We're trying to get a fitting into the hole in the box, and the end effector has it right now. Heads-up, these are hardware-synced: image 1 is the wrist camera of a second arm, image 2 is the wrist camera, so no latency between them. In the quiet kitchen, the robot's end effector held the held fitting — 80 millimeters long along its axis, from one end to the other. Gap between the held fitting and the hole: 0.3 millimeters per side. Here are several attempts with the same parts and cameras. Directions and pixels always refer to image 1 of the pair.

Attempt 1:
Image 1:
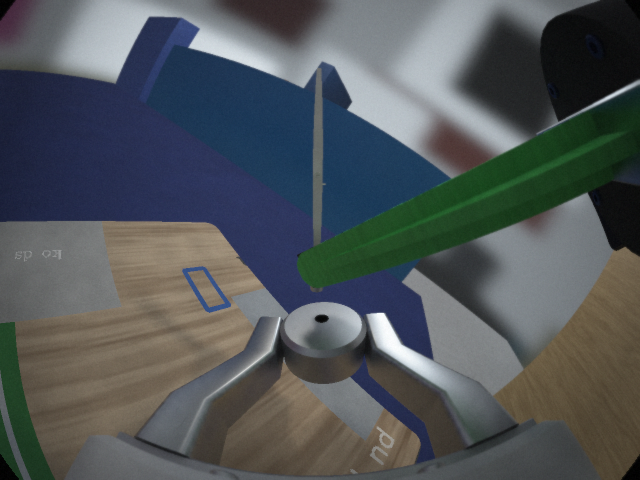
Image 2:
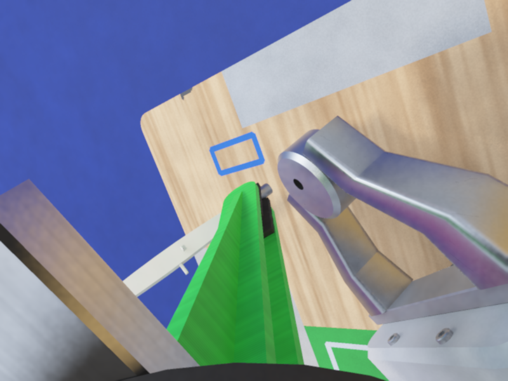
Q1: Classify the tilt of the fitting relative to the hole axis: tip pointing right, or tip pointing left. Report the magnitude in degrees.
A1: 3 deg left
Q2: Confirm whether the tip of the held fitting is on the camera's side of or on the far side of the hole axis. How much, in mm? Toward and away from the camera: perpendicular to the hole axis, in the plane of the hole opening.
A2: 6.8 mm to the far side
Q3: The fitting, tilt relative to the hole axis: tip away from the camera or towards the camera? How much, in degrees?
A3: 4 deg towards
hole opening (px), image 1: (321,318)

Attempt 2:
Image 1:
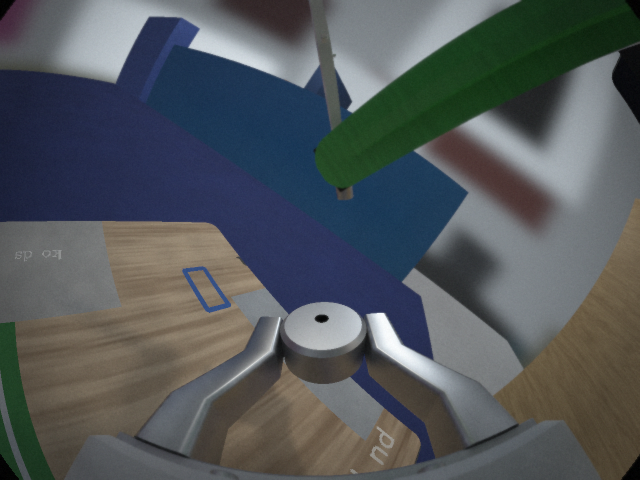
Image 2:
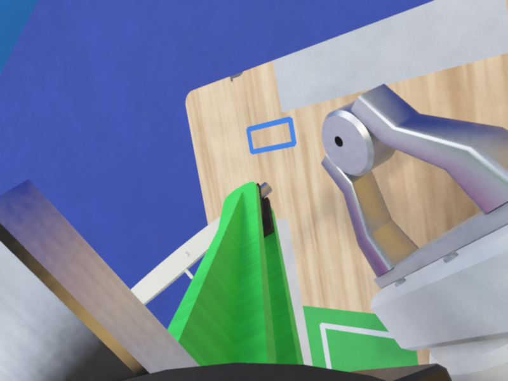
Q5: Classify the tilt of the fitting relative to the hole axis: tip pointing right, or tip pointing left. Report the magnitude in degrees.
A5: 6 deg right
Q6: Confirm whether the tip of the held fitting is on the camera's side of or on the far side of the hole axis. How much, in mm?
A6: 5.2 mm to the camera's side
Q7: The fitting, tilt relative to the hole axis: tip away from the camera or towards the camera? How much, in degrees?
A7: 10 deg away
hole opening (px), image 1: (321,318)
